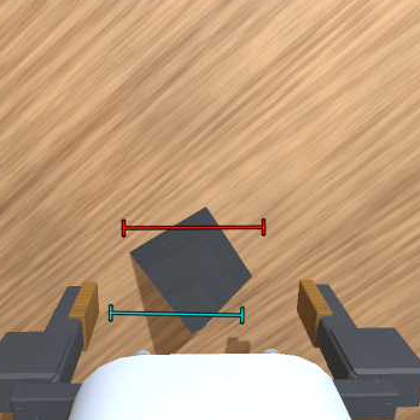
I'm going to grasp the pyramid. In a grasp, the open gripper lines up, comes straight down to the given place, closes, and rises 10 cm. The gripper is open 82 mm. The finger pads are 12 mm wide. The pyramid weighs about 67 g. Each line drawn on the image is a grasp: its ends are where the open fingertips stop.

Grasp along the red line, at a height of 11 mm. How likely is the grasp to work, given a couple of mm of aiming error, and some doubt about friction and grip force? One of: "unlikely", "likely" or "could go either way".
unlikely
